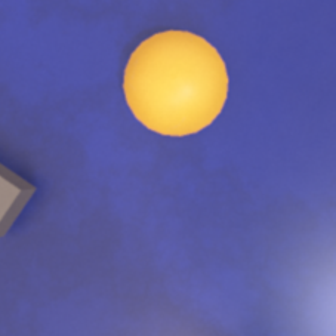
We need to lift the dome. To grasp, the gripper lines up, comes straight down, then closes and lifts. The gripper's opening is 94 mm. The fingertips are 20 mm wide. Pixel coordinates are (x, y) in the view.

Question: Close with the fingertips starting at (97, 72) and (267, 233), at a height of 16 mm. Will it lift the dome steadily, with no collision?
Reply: No.
